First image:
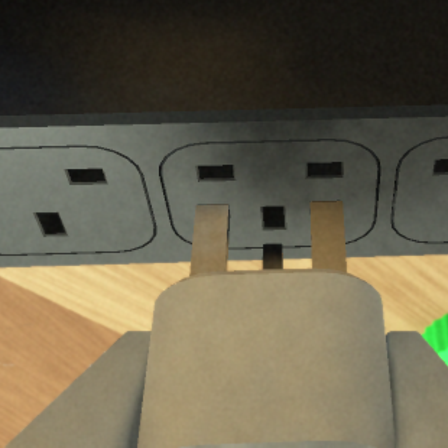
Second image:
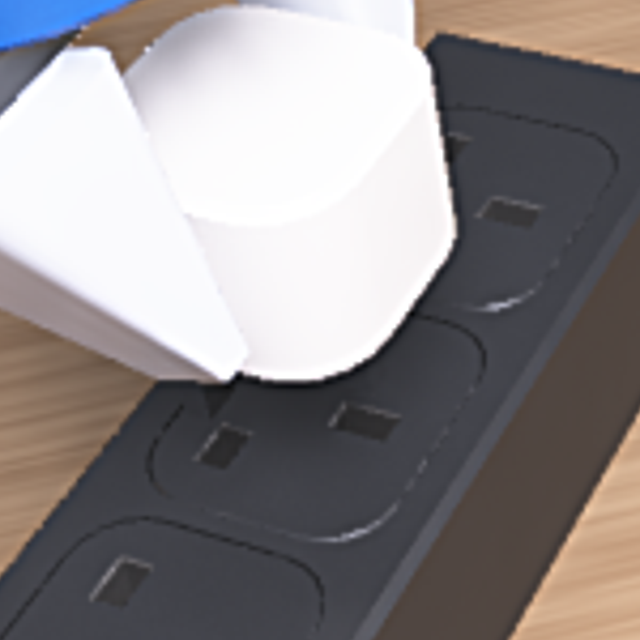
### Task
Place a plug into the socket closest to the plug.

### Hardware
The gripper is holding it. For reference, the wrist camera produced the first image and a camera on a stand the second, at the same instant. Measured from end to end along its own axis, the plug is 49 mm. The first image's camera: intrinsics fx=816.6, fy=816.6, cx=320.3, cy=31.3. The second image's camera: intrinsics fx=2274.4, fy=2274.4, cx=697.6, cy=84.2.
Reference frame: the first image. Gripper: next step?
It's lined up and straight, so push it straight in.
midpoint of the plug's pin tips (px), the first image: (271, 233)
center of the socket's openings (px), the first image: (272, 198)
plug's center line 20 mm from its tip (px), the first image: (270, 327)
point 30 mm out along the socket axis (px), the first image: (270, 336)
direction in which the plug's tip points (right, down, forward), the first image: [-0.03, -0.70, 0.71]
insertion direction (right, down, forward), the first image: [-0.03, -0.70, 0.71]
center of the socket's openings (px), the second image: (319, 409)
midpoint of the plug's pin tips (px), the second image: (309, 367)
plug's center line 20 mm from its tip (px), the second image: (285, 264)
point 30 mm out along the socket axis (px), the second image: (284, 255)
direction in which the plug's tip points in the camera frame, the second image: [0.06, 0.79, 0.62]
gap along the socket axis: 8 mm
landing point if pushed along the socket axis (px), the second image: (318, 408)
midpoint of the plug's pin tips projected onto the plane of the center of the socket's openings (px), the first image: (272, 198)

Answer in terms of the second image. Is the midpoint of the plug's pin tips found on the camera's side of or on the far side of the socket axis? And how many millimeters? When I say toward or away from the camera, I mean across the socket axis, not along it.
0 mm
